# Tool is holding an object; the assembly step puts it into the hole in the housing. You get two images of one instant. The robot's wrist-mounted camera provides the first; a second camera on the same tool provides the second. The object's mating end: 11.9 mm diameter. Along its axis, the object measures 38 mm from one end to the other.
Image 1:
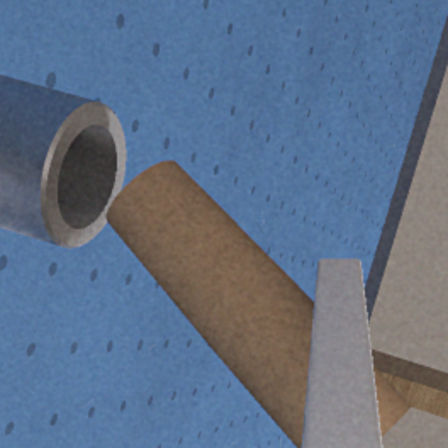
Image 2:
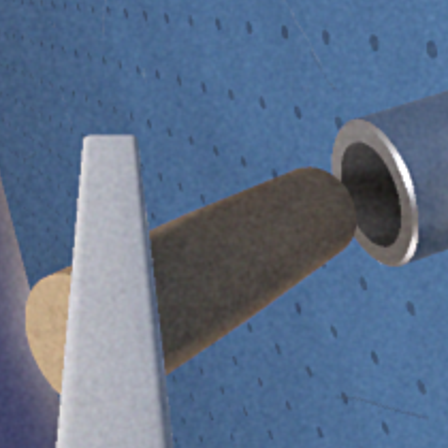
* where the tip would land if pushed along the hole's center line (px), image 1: [89, 177]
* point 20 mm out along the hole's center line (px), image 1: [249, 225]
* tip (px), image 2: [314, 212]
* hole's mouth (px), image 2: [369, 194]
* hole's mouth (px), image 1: [88, 177]
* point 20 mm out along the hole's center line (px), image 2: [205, 248]
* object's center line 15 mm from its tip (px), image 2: [234, 256]
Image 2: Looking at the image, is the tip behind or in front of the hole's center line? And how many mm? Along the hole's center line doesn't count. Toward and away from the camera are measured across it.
0.1 mm behind
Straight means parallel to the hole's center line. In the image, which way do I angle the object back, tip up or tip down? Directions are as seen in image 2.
Tip down
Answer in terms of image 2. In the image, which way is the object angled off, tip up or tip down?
Tip up
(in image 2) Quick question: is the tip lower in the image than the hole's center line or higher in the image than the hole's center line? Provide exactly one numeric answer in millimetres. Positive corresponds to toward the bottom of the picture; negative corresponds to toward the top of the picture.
0.0
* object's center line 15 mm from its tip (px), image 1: [231, 290]
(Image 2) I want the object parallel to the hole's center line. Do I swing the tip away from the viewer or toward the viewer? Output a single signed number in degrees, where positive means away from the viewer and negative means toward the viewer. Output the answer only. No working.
-30
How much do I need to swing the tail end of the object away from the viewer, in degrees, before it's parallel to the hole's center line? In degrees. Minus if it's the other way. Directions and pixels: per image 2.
30
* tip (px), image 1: [142, 192]
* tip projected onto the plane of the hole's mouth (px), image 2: [369, 194]
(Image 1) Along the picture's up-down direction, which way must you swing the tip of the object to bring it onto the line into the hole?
Downward
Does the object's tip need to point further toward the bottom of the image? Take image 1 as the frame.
Yes
